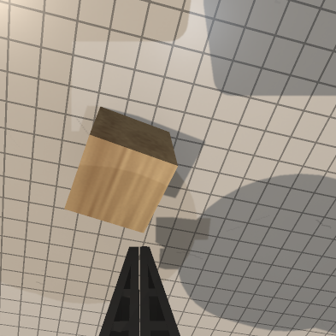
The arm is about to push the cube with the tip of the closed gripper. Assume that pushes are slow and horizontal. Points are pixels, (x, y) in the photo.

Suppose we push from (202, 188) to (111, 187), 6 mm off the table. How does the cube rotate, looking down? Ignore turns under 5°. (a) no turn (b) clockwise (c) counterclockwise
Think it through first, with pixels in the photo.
In the photo, it goes mostly left.
The center of mass is at (121, 167). Projected to the push's height, it's at (122, 157).
The push's line passes below the center of mass.
Pushing left, below the center of mass, turns it clockwise.
Answer: b
